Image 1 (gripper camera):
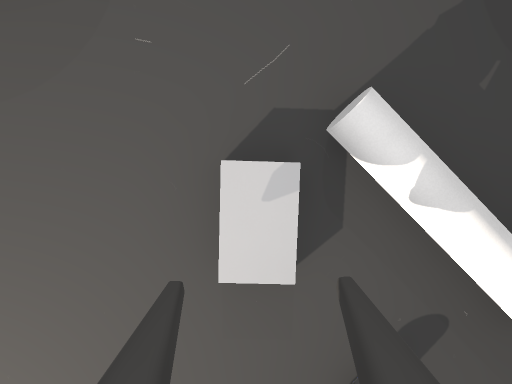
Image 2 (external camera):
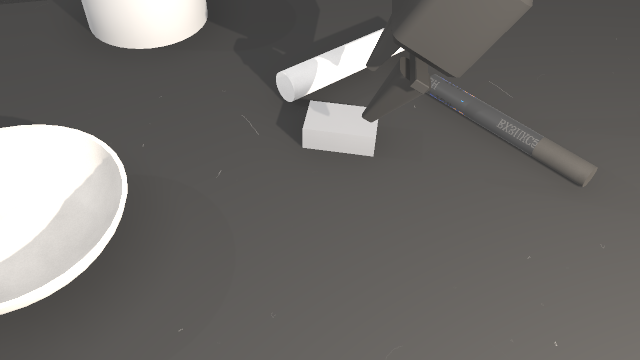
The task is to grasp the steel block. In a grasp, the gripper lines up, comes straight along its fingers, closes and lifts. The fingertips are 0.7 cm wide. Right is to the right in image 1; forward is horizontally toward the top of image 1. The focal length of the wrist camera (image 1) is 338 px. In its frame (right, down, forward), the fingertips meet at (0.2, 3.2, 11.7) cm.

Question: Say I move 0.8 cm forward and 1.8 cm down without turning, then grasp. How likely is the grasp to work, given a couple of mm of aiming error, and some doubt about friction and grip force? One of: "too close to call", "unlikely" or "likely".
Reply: unlikely

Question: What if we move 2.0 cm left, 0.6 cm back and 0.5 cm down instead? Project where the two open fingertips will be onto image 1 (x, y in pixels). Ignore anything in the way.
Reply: (130, 298) and (277, 295)

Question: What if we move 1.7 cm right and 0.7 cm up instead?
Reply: (233, 294) and (394, 290)

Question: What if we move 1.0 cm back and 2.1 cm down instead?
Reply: (194, 291) and (322, 288)

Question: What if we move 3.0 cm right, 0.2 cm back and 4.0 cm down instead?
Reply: (266, 258) and (379, 255)
